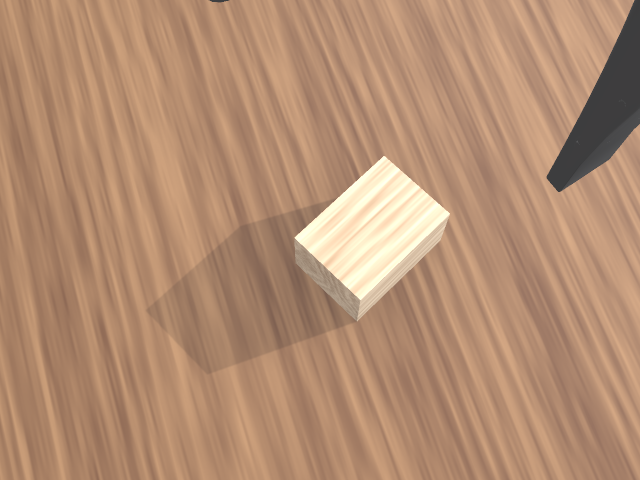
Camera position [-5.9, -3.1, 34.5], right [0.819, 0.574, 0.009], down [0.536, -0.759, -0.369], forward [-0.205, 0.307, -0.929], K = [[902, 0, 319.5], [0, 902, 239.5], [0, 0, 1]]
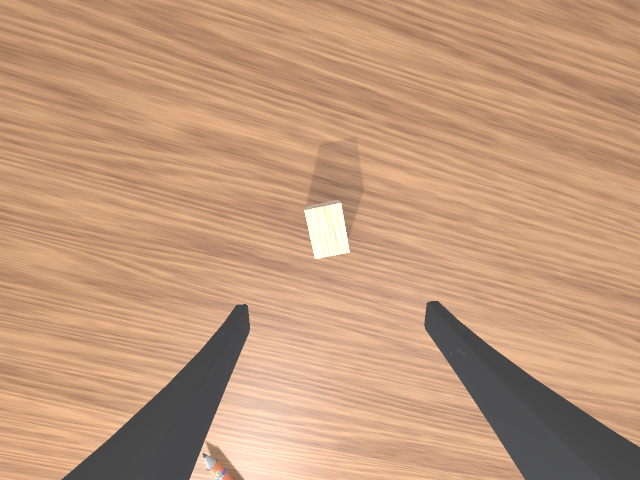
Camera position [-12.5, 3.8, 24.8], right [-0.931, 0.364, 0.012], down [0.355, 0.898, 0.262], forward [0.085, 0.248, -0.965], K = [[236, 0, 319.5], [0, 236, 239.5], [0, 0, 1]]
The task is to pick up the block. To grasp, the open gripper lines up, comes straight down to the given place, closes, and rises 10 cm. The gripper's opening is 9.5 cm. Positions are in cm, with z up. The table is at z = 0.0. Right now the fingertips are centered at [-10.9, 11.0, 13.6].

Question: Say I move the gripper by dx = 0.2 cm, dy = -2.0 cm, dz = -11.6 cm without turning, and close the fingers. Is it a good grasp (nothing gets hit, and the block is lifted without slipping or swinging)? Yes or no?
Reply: Yes

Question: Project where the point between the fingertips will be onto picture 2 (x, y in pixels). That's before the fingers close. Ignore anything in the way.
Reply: [319, 233]

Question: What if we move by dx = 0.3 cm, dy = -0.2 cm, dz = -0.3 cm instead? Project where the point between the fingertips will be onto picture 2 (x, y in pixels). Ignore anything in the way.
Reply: [330, 311]

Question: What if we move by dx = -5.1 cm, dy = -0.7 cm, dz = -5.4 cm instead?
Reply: [394, 242]

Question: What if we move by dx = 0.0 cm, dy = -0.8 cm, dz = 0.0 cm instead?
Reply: [332, 303]
